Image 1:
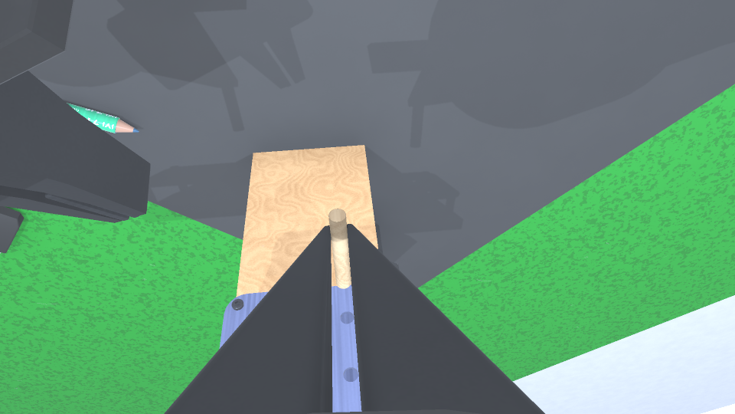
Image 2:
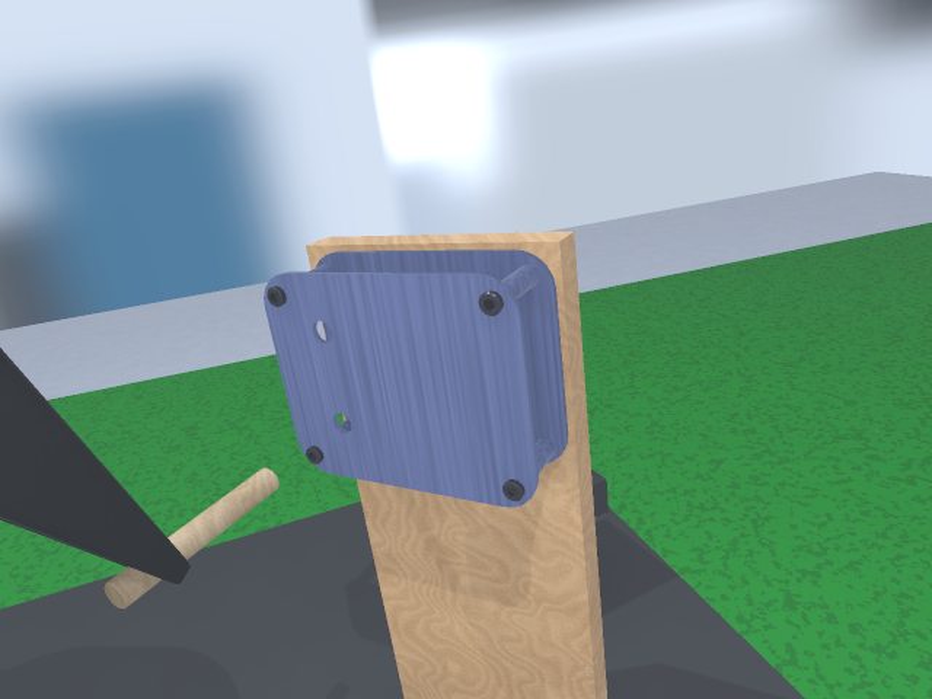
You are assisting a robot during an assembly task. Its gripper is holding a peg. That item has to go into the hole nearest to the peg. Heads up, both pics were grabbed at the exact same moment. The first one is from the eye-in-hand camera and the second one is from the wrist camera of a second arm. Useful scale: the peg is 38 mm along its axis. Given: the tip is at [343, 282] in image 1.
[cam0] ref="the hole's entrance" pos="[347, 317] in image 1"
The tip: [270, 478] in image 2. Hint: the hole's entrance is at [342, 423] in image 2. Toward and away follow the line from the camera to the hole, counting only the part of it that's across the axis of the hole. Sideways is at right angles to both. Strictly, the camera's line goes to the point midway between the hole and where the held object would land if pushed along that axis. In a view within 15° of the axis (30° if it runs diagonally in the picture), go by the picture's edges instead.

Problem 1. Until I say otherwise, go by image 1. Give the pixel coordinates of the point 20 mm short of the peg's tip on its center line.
[340, 250]
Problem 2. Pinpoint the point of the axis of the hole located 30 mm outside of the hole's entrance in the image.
[343, 276]
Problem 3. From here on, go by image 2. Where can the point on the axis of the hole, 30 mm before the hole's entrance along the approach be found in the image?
[256, 488]
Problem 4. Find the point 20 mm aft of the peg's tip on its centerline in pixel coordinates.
[198, 533]
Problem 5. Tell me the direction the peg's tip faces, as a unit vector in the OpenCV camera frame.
[0.46, -0.38, 0.80]
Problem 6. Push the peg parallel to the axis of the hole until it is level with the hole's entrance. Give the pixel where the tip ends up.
[342, 423]
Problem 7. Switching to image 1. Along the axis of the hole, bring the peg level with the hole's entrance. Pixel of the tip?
[347, 317]
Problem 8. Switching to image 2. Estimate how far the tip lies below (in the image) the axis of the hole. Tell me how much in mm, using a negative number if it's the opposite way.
0
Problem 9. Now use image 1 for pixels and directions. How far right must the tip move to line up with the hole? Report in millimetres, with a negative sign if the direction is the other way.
0
